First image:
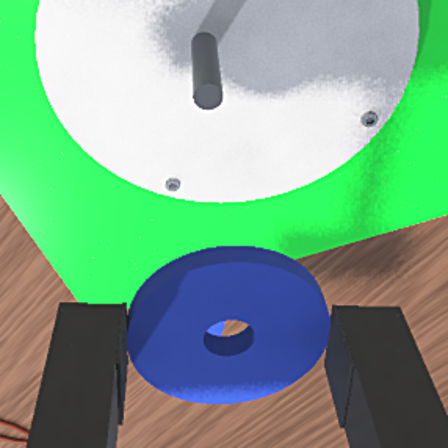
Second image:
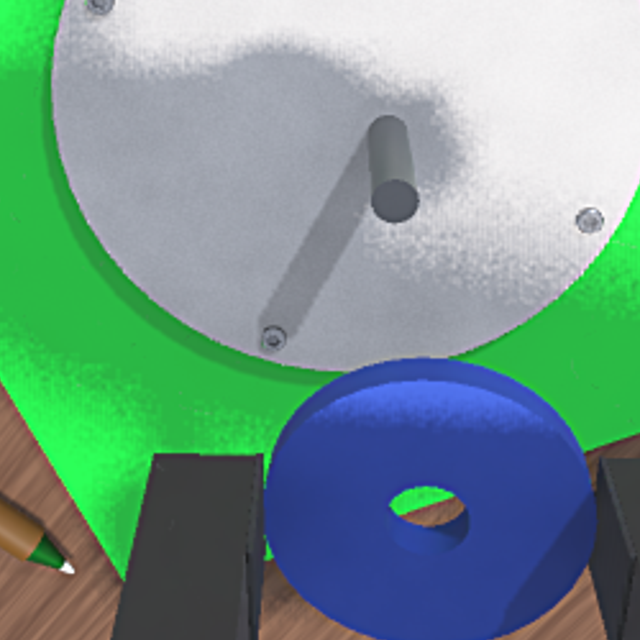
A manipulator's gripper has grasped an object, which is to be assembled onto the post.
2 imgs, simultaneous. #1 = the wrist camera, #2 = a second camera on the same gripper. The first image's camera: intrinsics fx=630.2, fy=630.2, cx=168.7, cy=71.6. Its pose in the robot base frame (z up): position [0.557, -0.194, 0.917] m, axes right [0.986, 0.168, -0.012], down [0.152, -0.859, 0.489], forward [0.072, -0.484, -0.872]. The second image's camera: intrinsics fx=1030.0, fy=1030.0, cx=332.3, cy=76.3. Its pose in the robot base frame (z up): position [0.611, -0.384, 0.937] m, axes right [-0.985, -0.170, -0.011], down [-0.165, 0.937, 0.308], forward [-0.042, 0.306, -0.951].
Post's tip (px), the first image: (208, 97)
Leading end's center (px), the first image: (226, 318)
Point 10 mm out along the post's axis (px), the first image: (209, 114)
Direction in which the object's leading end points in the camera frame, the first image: [-0.05, -0.46, 0.88]
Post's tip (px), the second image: (395, 201)
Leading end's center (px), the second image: (427, 493)
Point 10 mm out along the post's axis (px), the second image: (397, 223)
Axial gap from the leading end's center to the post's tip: 87 mm
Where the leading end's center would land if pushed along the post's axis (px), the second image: (395, 201)
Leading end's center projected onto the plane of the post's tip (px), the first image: (208, 97)
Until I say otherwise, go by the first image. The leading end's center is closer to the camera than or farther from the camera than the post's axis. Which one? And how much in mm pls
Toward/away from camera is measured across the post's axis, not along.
0 mm
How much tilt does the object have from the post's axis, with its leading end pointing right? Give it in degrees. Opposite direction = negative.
-3.8
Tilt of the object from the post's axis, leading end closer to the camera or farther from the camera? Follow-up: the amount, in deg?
1.2 degrees farther
